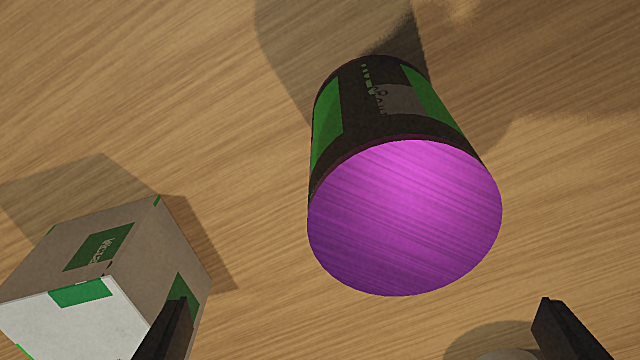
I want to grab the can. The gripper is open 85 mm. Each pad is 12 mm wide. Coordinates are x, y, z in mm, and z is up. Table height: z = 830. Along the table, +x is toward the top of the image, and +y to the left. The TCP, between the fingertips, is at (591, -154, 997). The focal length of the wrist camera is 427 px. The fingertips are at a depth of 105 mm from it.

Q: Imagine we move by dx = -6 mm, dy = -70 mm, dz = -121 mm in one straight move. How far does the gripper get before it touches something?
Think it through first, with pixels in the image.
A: Path of the gripper's tip: (362, 312) to (483, 131)
Height above the table: 167 mm to 47 mm
After 67 mm, a finger hits the can at (324, 207).
Answer: About 67 mm

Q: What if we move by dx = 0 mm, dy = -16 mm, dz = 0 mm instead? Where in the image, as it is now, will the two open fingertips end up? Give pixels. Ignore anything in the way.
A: (254, 312) and (599, 313)

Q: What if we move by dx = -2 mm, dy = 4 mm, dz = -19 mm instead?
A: (194, 265) and (491, 266)
